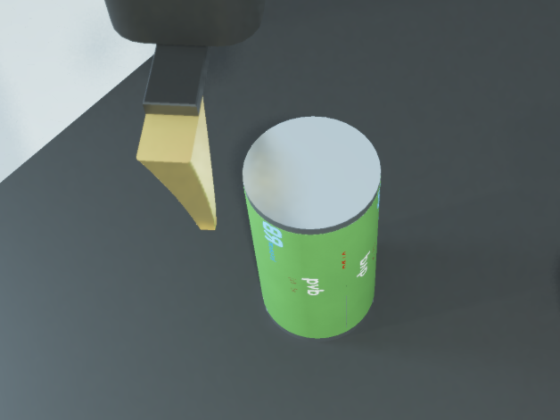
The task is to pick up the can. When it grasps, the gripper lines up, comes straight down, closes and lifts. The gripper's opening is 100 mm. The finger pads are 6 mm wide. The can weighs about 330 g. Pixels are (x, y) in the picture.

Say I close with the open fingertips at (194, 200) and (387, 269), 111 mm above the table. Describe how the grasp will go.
It slips out as the fingers close.
